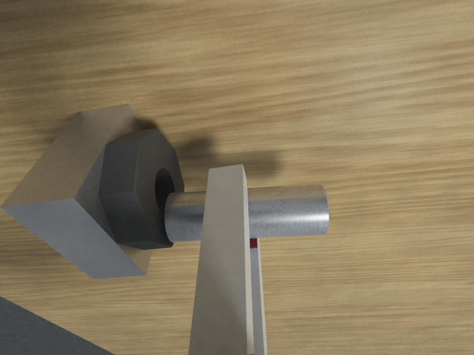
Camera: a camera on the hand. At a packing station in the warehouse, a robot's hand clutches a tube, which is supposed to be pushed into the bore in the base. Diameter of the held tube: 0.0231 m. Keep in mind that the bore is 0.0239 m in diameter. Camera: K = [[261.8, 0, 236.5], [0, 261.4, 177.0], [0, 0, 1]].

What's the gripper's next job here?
Swing the tube's back end 3.0° toward the top of the picture and 3.3° toward the viewer, pivoting on its tip. Shift the tube 11.7 mm toward the top of the picture. Then slide it straight in.
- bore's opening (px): (166,193)
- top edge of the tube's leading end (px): (172,192)
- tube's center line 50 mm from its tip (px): (279,211)
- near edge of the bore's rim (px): (155,192)
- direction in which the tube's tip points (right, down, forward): [-1.00, 0.06, 0.07]
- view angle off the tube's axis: 72.1°
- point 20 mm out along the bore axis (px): (207,188)
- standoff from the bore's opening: 2.2 mm
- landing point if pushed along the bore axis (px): (168,217)
